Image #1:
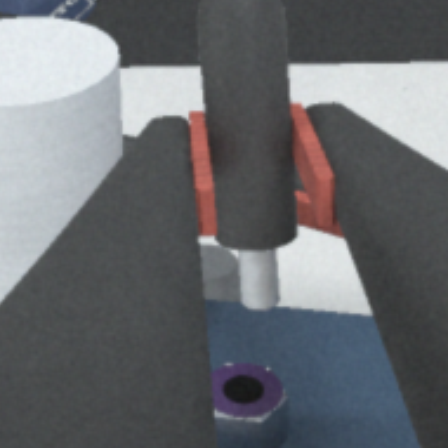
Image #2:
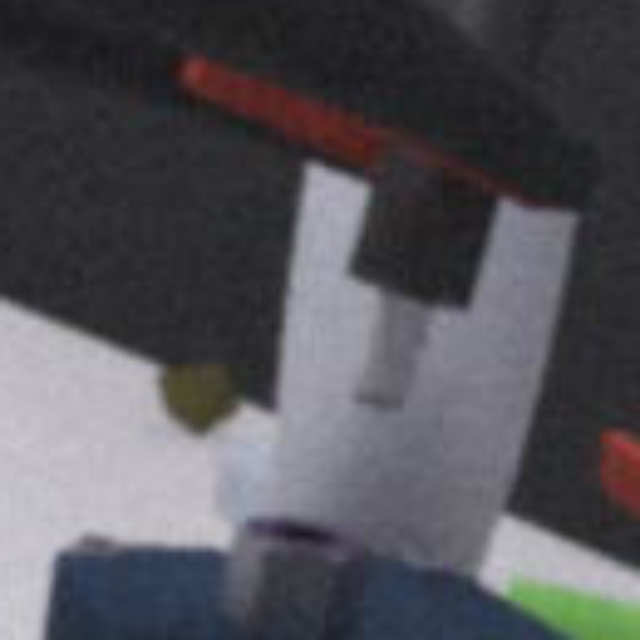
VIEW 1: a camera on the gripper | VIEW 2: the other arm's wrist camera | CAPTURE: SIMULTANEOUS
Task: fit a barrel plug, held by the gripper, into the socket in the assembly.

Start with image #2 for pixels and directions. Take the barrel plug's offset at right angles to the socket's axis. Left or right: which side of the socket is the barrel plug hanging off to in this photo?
right
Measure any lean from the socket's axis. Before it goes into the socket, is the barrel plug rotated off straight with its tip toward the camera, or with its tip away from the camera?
It's rotated with its tip toward the camera.
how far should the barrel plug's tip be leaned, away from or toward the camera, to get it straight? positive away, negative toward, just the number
+10°
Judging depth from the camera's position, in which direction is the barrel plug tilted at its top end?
Away from the camera's position
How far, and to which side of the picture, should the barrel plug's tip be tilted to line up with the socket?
7° to the right
